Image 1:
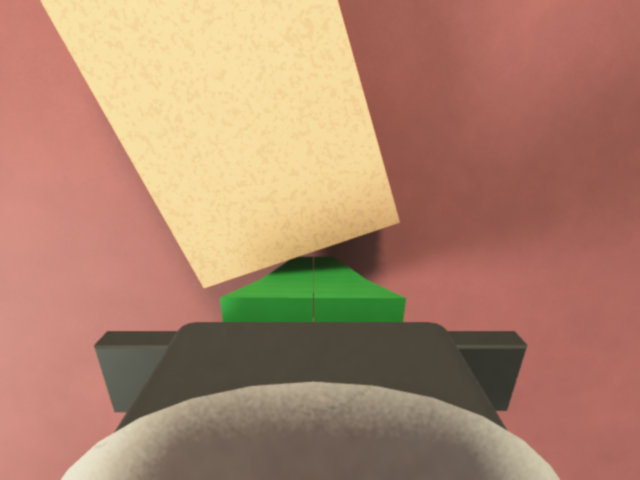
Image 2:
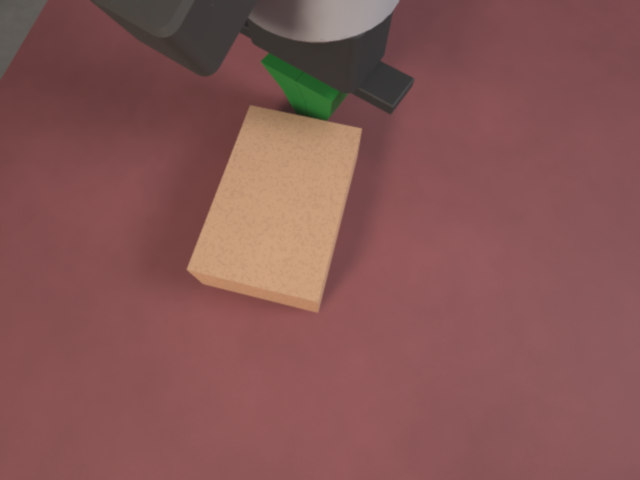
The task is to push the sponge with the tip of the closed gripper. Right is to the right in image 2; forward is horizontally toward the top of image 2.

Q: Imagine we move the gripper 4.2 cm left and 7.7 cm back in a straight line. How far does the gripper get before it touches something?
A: About 0.3 cm
